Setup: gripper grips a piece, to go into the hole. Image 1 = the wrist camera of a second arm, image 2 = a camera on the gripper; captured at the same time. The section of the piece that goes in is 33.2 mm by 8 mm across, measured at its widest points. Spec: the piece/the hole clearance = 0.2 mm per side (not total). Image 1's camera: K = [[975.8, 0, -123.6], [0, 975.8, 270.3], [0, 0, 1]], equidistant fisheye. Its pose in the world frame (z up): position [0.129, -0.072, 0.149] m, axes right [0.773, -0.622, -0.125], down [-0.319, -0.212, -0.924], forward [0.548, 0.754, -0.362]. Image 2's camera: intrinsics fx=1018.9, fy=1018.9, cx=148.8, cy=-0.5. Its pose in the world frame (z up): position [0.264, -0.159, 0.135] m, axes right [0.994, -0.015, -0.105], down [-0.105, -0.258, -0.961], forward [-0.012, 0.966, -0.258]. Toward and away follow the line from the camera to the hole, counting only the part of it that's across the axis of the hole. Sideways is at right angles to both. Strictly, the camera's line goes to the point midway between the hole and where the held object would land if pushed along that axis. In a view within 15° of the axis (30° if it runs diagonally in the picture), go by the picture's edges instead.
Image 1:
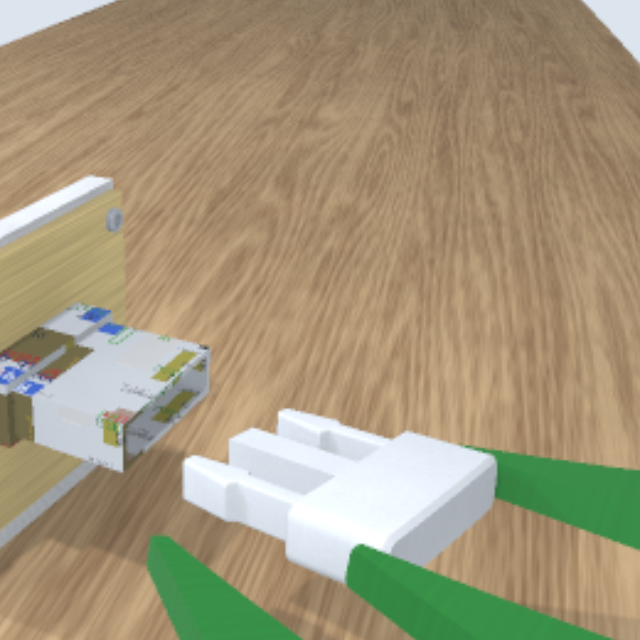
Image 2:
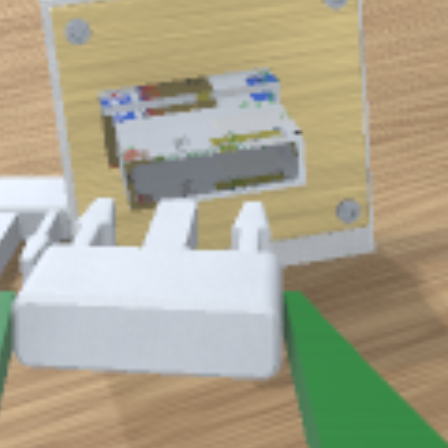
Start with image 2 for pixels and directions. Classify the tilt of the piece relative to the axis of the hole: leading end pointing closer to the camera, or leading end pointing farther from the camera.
farther
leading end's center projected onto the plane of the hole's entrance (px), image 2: [162, 172]
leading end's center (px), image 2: [179, 220]

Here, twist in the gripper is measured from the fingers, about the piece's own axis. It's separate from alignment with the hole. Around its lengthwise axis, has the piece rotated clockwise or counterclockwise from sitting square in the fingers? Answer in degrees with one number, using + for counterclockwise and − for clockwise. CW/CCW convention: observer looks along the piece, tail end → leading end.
1

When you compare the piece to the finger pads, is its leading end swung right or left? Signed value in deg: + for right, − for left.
8
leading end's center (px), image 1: [238, 452]

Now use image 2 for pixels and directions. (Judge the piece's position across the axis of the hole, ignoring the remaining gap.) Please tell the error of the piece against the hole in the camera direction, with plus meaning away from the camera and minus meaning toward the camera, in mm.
-4.5 mm

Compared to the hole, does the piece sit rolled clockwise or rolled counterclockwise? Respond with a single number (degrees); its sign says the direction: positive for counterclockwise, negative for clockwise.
-5
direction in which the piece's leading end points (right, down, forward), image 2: [0.14, -0.15, 0.98]

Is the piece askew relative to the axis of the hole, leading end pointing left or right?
right
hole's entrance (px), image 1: [169, 406]
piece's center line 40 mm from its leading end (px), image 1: [421, 516]
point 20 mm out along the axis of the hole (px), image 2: [237, 217]
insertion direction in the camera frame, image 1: [-0.71, -0.17, 0.69]
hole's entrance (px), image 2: [216, 172]
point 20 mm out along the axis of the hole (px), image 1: [257, 431]
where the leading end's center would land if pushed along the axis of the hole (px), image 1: [142, 423]
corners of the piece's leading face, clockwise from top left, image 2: [96, 196], [263, 201], [263, 244], [97, 239]
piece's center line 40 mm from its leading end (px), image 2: [148, 322]
